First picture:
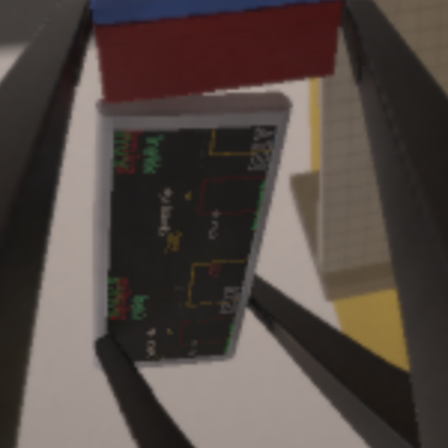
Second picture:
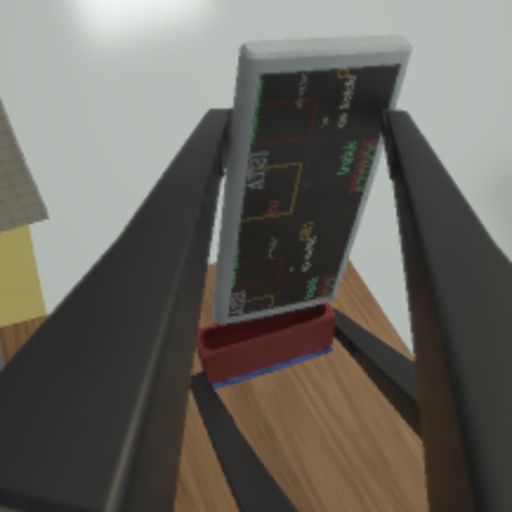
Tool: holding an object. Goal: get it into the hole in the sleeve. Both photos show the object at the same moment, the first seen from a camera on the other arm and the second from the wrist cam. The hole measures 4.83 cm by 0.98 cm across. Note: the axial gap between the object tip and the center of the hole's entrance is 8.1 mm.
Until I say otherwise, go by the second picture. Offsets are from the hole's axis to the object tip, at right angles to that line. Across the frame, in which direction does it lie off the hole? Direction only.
right

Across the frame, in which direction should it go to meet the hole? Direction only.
left

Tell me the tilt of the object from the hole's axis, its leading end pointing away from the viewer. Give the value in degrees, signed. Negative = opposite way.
2

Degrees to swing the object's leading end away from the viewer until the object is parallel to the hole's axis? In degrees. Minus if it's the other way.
-2

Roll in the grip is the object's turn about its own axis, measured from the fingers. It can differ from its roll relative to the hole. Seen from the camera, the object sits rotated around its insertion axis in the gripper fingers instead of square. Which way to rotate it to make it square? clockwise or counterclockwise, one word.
clockwise
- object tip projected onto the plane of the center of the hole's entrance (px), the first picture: (196, 74)
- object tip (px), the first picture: (196, 101)

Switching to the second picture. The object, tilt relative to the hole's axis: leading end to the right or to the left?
left

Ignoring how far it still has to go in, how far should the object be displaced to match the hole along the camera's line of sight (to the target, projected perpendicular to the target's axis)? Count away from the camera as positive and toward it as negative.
-1.8 mm

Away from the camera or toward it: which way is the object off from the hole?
away
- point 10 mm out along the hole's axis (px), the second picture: (263, 307)
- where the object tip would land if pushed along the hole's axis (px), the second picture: (275, 319)
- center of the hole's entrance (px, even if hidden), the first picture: (216, 73)
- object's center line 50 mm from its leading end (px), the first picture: (178, 245)
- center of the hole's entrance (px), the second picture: (264, 323)
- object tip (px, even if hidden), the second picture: (275, 306)
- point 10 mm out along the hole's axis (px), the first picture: (216, 106)

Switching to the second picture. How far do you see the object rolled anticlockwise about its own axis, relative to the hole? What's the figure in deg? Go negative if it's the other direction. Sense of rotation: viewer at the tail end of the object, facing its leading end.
-1
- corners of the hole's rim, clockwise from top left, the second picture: (197, 331), (319, 295), (330, 313), (205, 352)

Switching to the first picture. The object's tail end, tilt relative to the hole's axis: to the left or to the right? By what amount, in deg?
left, 7 degrees

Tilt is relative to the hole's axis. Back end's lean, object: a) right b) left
b
